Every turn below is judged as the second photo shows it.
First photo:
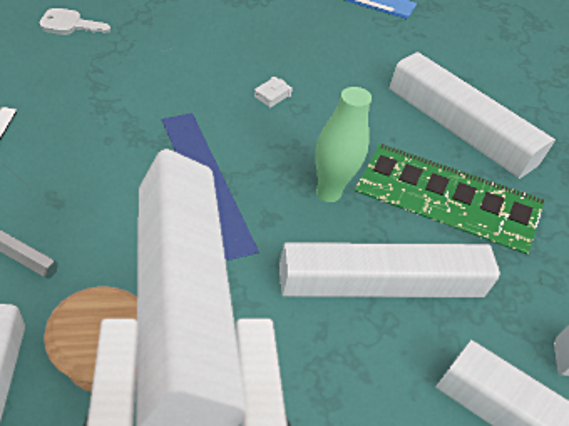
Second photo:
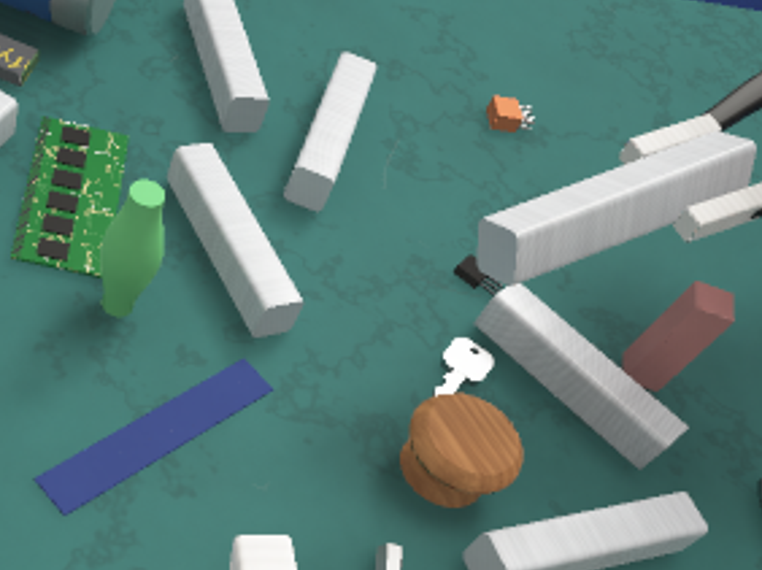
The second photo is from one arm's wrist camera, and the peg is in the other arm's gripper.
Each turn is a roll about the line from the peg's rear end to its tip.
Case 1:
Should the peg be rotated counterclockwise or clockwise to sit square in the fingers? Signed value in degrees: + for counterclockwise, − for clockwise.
-28.2
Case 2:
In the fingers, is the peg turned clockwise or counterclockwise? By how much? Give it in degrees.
28.2 degrees counterclockwise
